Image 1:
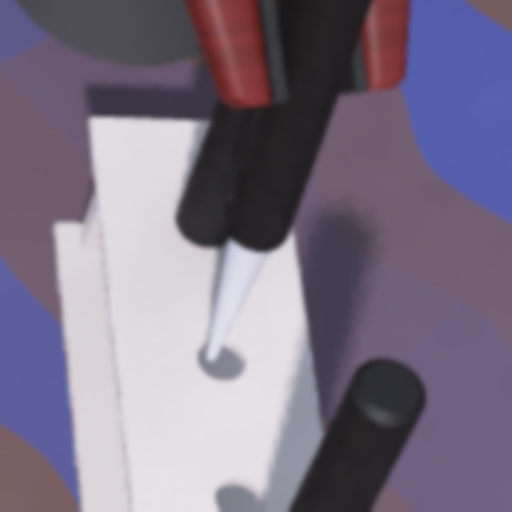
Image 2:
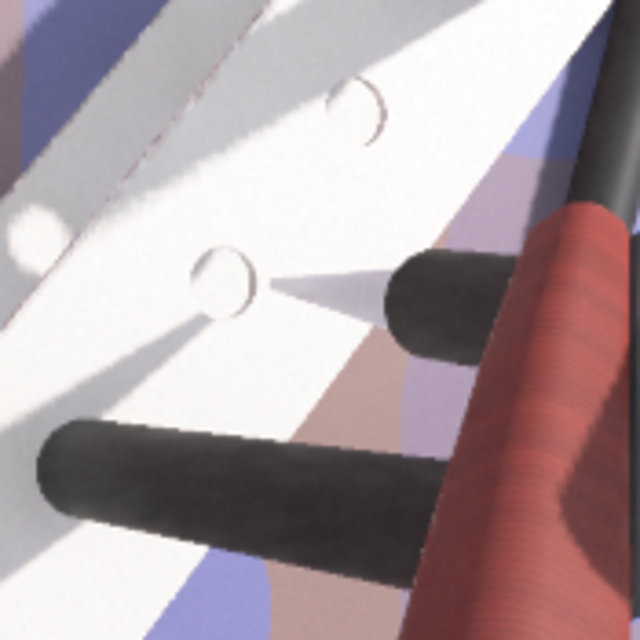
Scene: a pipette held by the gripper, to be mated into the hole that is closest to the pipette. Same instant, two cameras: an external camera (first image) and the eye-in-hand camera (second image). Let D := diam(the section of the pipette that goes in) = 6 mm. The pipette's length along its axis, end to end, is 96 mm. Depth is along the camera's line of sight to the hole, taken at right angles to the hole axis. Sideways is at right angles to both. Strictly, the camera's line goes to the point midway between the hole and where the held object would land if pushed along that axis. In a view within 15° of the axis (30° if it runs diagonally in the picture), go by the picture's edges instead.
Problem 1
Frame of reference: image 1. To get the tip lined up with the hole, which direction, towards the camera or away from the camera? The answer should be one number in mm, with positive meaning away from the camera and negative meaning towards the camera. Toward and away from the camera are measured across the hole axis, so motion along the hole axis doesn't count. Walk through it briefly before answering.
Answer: Image 1: tip at (211, 356), hole at (221, 359)
Image 2: tip at (274, 284), hole at (223, 282)
Let g be the gap along the axis, d the offset away from image 1's camera, and s the offset to the right in image 1
s ≈ -1.4 mm
In image 1 it looks -0.2 mm out along the axis: 0.54 g + 0.84 d = -0.2
In image 2 it looks 4.4 mm out along the axis: 0.43 g - 0.83 d - 0.35 s = 4.4
Solving: g = 3.9 mm, d = -2.7 mm
So: 2.7
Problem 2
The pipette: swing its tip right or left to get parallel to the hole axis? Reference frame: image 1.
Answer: Left
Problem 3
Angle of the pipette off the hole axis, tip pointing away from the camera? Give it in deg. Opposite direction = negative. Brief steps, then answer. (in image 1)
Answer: If it were straight, the pipette would be seen about 33° from end-on
It's seen about 36° from end-on
Its tail end leans 36 - 33 = 3° away from the camera, so its tip points towards the camera
So: -3
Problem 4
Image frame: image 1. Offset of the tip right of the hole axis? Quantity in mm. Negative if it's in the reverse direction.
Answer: -1.4
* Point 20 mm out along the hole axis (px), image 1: (253, 283)
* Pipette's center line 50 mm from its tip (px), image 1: (289, 127)
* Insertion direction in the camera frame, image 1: [-0.06, 0.62, 0.78]
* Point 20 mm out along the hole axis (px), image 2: (330, 280)
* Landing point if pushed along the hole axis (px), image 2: (254, 284)
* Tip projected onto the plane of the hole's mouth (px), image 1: (205, 371)
